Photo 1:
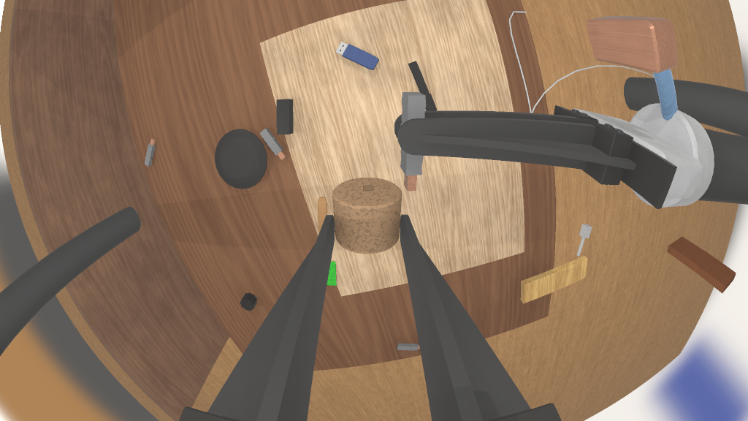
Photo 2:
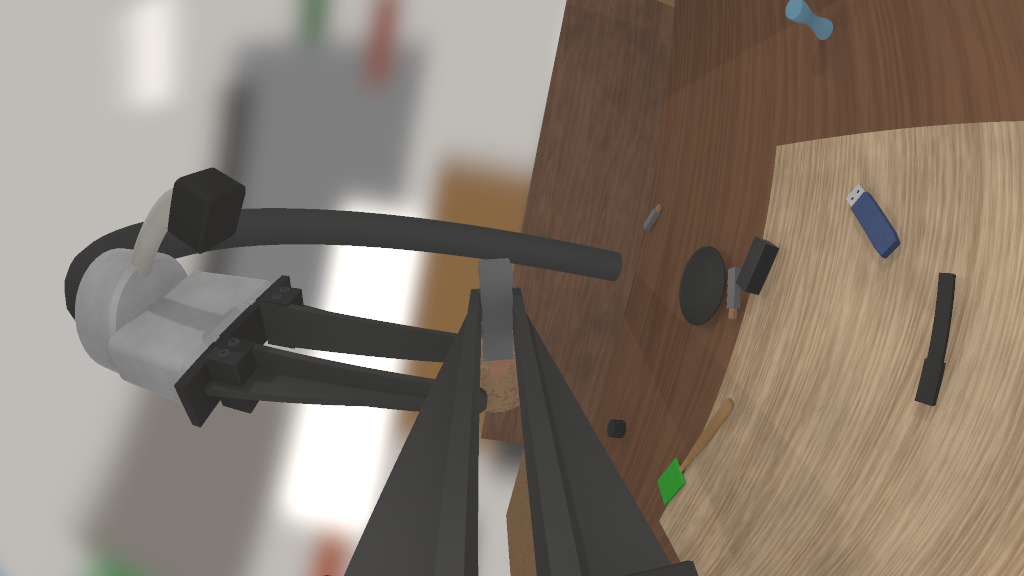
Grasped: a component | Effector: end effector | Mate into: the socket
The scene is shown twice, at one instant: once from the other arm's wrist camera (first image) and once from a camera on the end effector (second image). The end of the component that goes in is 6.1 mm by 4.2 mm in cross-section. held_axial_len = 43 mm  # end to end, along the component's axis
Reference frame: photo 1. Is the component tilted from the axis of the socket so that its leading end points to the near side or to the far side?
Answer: far side
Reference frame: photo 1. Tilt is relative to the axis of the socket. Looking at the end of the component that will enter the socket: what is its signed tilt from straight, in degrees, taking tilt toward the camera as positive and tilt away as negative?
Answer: -2°
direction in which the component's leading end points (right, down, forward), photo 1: [0.02, 0.85, 0.53]
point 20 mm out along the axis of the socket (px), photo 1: [368, 145]
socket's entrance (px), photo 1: [368, 187]
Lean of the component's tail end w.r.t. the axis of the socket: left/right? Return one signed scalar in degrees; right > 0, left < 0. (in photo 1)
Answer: -1
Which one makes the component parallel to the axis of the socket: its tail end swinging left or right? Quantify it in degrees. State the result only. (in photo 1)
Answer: 1° right
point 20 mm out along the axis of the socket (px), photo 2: [500, 301]
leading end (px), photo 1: [409, 188]
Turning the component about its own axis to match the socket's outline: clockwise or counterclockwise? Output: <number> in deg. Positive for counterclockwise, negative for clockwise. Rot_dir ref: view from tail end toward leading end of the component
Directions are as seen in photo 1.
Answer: -7
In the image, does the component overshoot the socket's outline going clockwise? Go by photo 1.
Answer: No.
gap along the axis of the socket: 0.3 mm
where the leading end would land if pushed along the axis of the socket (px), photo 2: [498, 374]
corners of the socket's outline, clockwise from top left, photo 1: [363, 184], [373, 184], [373, 191], [362, 191]
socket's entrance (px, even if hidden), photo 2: [499, 344]
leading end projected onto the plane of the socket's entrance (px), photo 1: [409, 188]
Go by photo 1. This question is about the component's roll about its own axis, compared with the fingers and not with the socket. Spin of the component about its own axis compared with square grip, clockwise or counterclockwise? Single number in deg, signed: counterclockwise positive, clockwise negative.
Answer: 6
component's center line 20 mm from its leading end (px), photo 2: [496, 326]
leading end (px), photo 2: [498, 373]
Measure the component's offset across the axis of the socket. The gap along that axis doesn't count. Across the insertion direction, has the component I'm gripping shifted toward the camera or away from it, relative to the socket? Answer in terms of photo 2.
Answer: It has shifted toward the camera.
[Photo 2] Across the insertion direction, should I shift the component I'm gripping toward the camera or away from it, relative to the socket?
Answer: I should shift it away from the camera.
